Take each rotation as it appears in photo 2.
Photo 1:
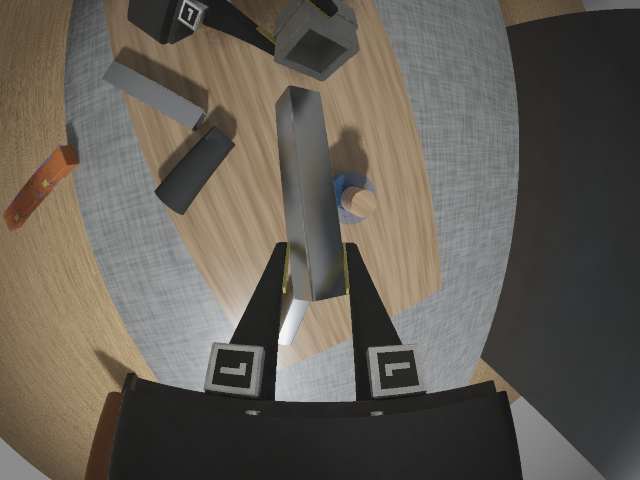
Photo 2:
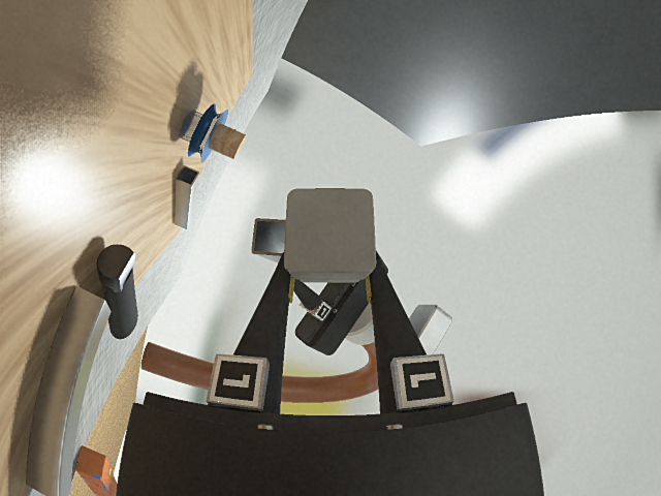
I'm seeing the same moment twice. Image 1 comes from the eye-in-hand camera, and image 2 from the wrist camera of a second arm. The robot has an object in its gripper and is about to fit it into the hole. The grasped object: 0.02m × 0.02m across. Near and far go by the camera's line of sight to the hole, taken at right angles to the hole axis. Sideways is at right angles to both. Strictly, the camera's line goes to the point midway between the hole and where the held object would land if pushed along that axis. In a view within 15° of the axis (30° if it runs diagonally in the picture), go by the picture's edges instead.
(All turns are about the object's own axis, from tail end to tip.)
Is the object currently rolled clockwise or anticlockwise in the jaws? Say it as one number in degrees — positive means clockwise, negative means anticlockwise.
-31
